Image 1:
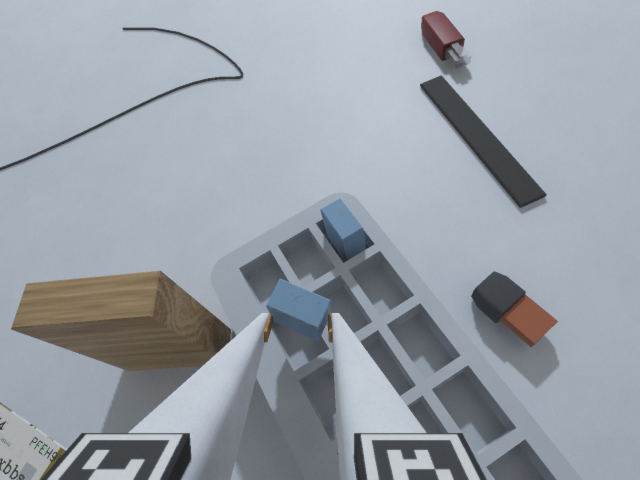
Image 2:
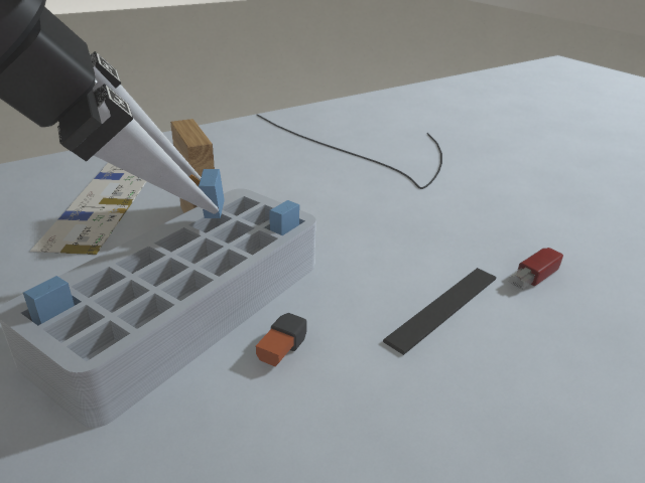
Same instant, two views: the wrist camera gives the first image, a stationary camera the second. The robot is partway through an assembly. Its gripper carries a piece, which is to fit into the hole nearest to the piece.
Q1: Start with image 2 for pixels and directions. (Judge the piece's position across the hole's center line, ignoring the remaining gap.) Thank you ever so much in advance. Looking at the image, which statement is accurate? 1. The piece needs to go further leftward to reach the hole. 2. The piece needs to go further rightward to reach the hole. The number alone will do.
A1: 1
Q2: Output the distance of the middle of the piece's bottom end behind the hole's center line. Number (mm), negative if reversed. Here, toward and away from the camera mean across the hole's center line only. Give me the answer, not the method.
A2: -3.8
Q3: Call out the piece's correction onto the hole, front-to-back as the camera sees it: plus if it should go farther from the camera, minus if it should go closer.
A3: +3.8 mm
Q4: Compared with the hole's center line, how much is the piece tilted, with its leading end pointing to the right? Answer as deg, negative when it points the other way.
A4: 4
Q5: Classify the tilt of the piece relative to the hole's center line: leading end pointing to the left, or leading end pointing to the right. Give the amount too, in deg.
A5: 4 degrees right
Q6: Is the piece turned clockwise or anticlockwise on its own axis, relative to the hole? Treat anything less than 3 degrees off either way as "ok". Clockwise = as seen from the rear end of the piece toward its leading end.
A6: Anticlockwise
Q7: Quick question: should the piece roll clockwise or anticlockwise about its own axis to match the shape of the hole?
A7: Clockwise
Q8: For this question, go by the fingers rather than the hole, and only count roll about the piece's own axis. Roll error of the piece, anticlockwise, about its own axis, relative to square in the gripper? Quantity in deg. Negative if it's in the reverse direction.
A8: -24
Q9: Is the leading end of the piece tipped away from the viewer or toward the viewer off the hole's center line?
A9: Away
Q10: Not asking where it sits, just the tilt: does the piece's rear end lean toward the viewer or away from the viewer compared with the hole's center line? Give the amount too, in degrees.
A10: 10 degrees toward
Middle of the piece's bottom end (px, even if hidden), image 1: (301, 319)
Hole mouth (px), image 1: (296, 334)
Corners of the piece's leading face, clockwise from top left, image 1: (286, 299), (328, 317), (318, 340), (275, 321)
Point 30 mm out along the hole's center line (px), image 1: (280, 311)
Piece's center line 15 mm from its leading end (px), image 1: (300, 311)
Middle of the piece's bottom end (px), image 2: (214, 209)
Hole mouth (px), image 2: (210, 221)
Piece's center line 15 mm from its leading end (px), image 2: (211, 192)
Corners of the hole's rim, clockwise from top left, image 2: (188, 225), (215, 210), (232, 218), (205, 233)
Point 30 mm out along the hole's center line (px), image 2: (207, 183)
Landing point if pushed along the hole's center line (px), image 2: (215, 224)
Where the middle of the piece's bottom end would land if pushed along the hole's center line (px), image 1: (307, 327)
